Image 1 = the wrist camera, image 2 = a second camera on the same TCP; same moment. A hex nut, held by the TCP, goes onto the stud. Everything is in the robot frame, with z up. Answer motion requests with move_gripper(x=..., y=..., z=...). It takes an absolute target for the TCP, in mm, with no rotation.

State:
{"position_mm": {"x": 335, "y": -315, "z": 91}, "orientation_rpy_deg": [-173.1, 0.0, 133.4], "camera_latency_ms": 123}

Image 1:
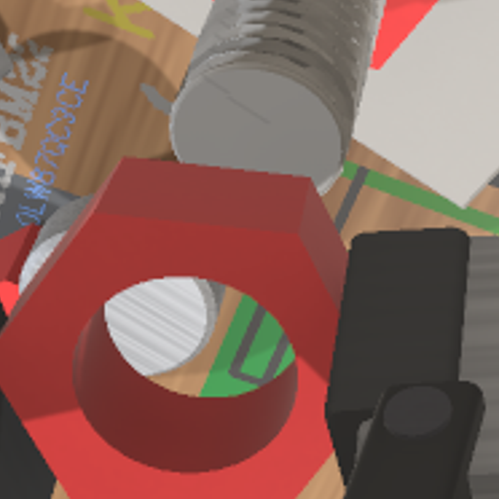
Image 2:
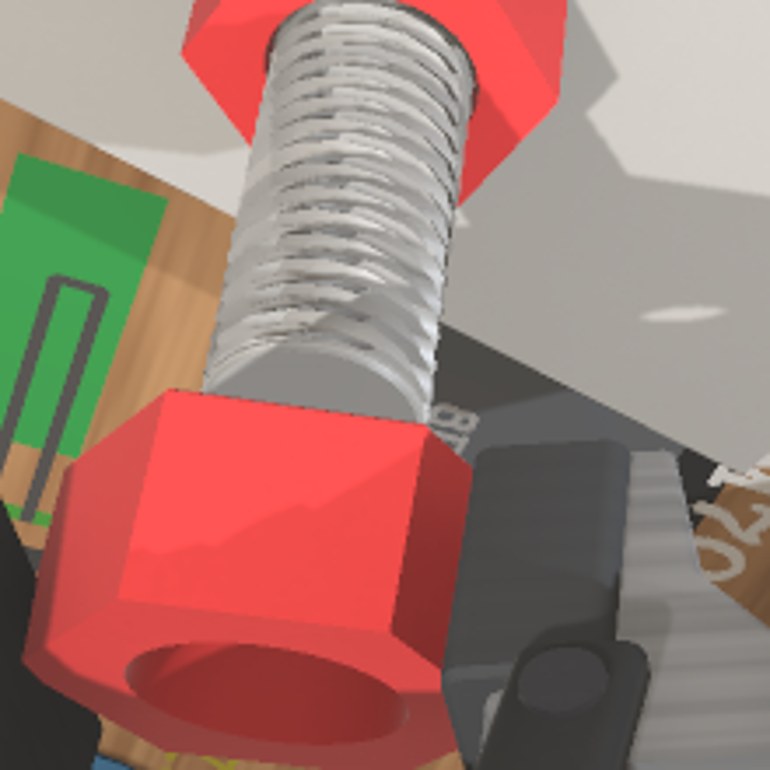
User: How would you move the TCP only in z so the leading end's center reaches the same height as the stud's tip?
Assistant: move_gripper(x=335, y=-315, z=77)

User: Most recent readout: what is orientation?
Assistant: [-173.1, 0.0, 133.4]
